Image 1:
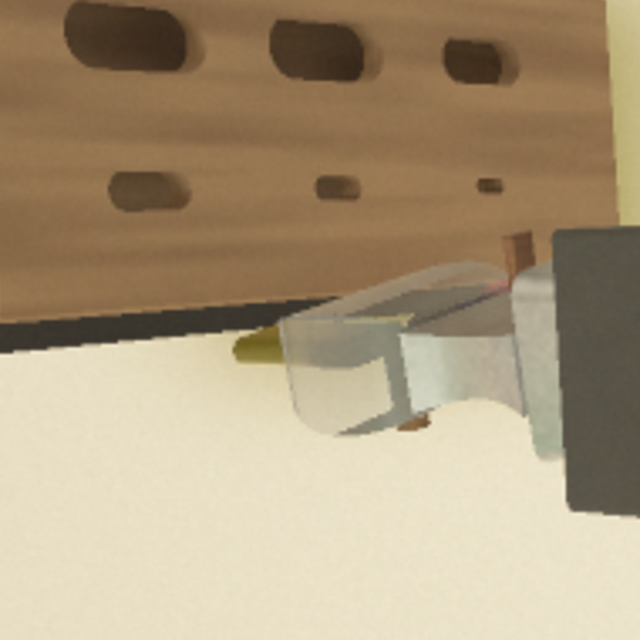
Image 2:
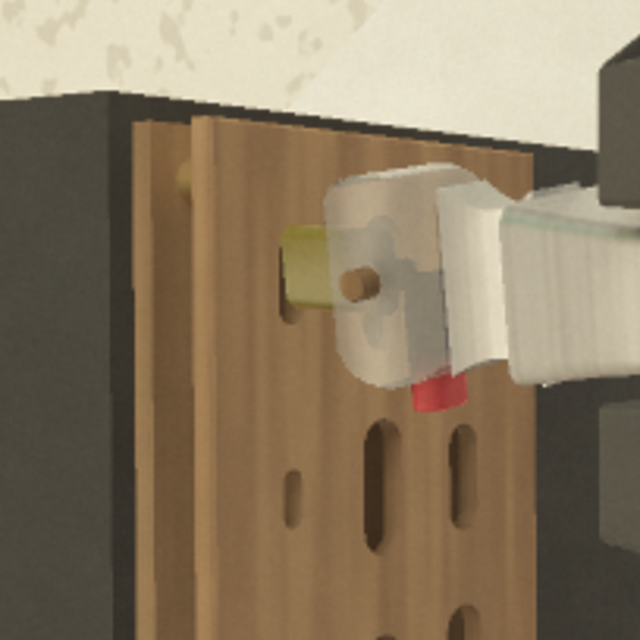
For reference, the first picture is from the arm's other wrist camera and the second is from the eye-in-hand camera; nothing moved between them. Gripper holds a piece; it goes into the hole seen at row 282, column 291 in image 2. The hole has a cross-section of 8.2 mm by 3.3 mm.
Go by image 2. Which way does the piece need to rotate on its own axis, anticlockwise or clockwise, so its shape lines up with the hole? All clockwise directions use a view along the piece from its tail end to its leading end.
clockwise
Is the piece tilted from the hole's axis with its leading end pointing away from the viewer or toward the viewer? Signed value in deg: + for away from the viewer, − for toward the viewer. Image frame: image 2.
+2.0
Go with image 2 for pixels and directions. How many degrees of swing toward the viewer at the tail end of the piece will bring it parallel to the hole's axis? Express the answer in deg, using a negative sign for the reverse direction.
-2.0
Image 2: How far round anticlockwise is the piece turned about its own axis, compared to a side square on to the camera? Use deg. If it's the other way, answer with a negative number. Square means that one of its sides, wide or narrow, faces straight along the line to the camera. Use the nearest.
+12.0
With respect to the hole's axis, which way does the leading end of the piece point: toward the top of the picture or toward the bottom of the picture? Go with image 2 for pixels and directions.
up
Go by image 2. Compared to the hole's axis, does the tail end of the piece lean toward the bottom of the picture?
yes
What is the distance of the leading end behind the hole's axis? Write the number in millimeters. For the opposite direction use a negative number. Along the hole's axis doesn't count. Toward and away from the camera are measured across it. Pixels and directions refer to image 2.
-12.5
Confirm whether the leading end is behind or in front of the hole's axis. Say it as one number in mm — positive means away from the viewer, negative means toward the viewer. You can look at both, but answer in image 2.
-12.5
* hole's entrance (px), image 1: x=150, y=190
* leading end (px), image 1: x=264, y=342
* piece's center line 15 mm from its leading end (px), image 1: x=417, y=345
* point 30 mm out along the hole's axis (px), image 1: x=428, y=167
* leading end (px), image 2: x=293, y=265
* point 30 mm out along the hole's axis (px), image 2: x=542, y=278
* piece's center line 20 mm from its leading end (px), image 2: x=469, y=277
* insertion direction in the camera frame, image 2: [-0.86, 0.00, 0.50]
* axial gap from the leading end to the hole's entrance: 13.0 mm
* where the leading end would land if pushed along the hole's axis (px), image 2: x=187, y=268
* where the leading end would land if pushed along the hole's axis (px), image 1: x=151, y=345
